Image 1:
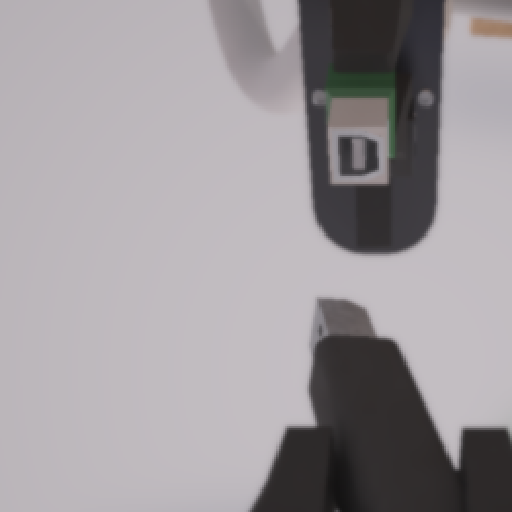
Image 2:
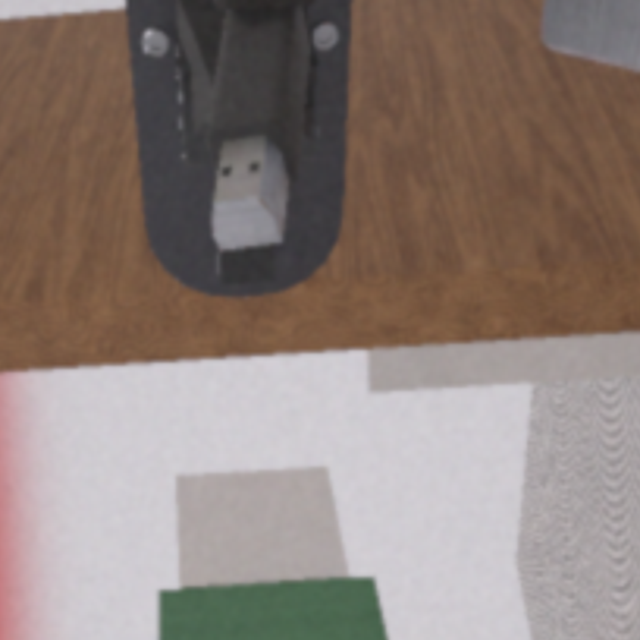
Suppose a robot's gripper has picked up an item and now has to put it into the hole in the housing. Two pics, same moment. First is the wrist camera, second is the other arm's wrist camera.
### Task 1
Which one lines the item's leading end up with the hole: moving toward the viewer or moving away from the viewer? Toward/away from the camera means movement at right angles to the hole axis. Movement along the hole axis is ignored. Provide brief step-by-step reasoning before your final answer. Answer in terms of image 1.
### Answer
Image 1: tip at [337, 322], hole at [358, 156]
Image 2: tip at [243, 224], hole at [252, 525]
Let g be the gap along the axis, d the offset away from image 1's camera, and s the offset to the right in image 1
s ≈ -1.0 mm
In image 1 it looks 23.4 mm out along the axis: 0.46 g + 0.89 d + 0.01 s = 23.4
In image 2 it looks 36.4 mm out along the axis: 0.66 g - 0.04 d + 0.75 s = 36.4
Solving: g = 56.1 mm, d = -2.7 mm
=> away
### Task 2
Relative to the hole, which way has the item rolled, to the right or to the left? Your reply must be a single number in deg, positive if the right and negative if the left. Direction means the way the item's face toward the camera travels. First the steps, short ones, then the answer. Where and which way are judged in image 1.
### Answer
Across its tip, its midline runs from [312, 321] to [361, 324]
Matched to the hole, that would run from [312, 326] to [362, 319]
So it's rolled about 13° to the right
=> 13
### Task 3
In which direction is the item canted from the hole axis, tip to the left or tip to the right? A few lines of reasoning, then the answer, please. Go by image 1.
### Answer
Tip at [337, 322]
30 mm back along its center line: [383, 455]
If it were straight, that would be at [321, 490]
The difference has a component of 57.5 px to the right
At about 8.8 px/mm, that's 57.5 / 8.8 = 6.5 mm
Its rear end leans asin(6.5 / 30) = 13° that way, so its tip points to the left
=> left
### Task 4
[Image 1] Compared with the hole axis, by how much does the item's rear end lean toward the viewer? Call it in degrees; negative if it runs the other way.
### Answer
11
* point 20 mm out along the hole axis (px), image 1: [354, 208]
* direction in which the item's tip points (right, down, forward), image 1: [-0.23, -0.54, 0.81]
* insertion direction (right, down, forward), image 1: [0.01, -0.69, 0.72]
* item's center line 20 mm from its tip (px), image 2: [257, 121]
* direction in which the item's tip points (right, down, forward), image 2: [-0.08, 0.83, -0.55]
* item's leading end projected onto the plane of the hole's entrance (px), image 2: [288, 528]
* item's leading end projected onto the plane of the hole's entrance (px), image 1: [354, 142]
